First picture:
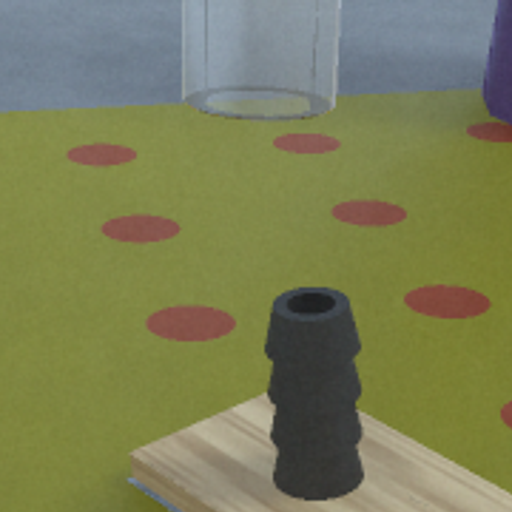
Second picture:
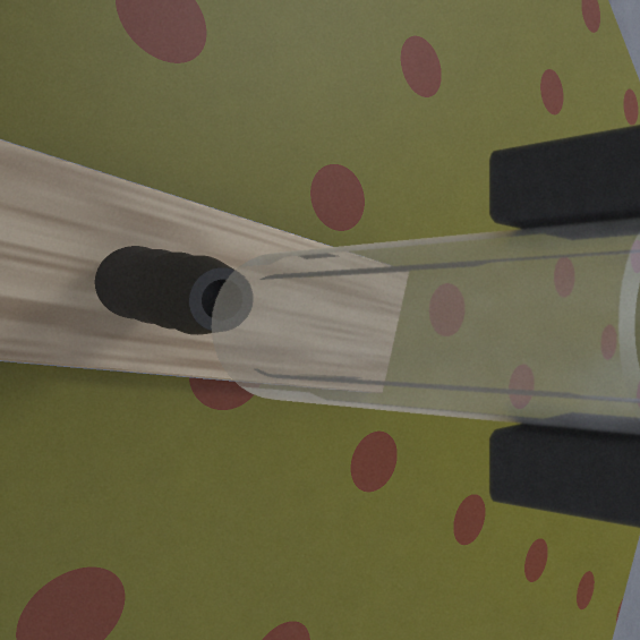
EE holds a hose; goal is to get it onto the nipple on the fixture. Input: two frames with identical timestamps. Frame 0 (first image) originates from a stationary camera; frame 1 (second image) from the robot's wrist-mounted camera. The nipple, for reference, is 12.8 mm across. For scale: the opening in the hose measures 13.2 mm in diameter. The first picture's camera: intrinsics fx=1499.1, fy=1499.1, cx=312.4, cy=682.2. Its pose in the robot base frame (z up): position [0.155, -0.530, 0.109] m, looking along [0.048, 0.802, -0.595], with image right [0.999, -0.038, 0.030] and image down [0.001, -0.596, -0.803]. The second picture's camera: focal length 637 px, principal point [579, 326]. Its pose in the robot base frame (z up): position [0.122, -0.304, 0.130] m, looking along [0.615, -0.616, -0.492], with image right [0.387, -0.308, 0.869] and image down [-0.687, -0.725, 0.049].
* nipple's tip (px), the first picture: [310, 303]
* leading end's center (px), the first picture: [259, 102]
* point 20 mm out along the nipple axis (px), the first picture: [304, 150]
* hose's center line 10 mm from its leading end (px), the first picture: [261, 13]
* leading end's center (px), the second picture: [283, 326]
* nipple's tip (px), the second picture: [222, 299]
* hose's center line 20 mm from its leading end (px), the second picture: [395, 326]
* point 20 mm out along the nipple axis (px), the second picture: [305, 316]
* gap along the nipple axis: 24.6 mm
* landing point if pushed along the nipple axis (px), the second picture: [179, 303]
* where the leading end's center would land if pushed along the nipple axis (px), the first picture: [270, 292]
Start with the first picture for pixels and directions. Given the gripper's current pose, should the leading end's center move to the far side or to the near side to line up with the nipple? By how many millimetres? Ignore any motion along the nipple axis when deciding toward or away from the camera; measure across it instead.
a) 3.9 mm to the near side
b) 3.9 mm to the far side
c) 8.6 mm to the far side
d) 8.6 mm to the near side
a
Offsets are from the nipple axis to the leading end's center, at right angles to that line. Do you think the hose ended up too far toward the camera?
No
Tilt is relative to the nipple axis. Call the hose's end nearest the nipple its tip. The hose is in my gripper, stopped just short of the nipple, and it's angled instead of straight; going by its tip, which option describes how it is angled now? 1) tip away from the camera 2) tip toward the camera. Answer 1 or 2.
2
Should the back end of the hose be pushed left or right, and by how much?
Left, 5°
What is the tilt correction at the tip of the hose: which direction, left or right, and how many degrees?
Right, 5°
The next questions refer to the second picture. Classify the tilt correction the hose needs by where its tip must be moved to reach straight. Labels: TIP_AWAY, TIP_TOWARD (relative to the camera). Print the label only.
TIP_TOWARD
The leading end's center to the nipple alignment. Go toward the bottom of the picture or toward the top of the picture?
up
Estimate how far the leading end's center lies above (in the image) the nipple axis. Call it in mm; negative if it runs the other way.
-1.8
